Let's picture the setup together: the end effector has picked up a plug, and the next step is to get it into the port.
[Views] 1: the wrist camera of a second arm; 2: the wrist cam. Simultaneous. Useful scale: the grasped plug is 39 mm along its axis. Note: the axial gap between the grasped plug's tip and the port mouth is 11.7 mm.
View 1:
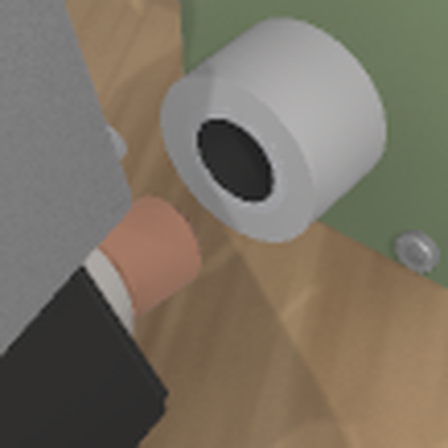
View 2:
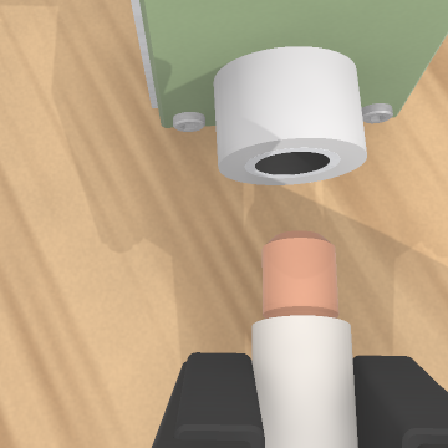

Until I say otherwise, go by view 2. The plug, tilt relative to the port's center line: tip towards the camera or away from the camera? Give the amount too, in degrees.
7 deg away
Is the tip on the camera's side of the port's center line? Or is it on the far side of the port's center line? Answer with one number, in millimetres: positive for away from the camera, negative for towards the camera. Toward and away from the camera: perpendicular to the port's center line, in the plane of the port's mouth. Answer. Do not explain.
3
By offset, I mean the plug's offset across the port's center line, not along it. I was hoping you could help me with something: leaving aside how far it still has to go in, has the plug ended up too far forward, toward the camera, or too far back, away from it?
back
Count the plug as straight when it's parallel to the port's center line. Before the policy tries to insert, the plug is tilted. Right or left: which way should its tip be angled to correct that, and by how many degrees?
Left, 3 degrees
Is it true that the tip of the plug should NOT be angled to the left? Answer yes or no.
no
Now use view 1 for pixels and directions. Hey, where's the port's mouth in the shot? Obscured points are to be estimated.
[235, 160]
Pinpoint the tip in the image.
[175, 233]
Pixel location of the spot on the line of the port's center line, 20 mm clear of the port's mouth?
[124, 253]
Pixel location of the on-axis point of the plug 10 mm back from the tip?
[114, 273]
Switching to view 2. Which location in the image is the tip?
[298, 239]
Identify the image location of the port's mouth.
[292, 163]
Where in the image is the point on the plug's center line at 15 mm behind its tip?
[301, 333]
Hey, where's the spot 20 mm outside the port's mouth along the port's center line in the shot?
[303, 287]
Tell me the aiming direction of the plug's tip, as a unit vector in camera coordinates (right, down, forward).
[0.02, -0.90, 0.43]
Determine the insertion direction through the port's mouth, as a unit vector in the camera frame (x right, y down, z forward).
[-0.05, -0.94, 0.33]
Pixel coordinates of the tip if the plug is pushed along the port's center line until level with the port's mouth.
[292, 169]
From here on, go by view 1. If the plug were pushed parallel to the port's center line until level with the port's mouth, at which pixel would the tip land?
[237, 180]
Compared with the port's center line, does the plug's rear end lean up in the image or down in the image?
up
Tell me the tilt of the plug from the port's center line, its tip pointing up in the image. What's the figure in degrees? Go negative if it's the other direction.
-7
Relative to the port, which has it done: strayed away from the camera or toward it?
away
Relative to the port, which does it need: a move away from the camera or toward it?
toward
